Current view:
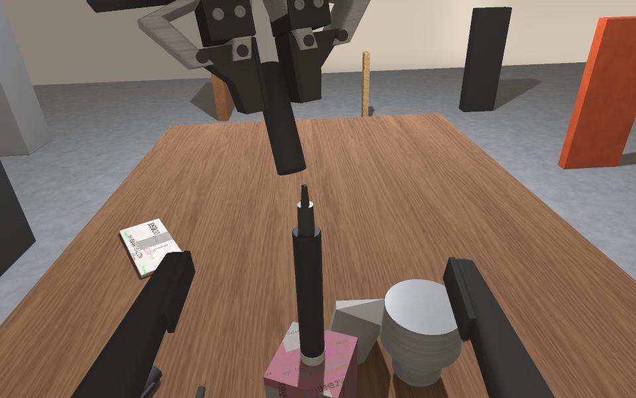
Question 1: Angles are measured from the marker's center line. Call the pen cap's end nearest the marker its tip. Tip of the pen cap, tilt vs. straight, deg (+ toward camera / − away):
33.5°

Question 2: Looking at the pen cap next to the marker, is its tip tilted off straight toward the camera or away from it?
Its tip is tilted off toward the camera.

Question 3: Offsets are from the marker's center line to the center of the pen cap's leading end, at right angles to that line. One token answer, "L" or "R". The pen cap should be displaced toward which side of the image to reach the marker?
R

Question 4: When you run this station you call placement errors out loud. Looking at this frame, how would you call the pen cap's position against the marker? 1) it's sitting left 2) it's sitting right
1

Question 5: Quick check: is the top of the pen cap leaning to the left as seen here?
Yes.

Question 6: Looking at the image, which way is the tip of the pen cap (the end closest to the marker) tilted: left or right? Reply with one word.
right

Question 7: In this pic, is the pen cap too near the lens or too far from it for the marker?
Too far
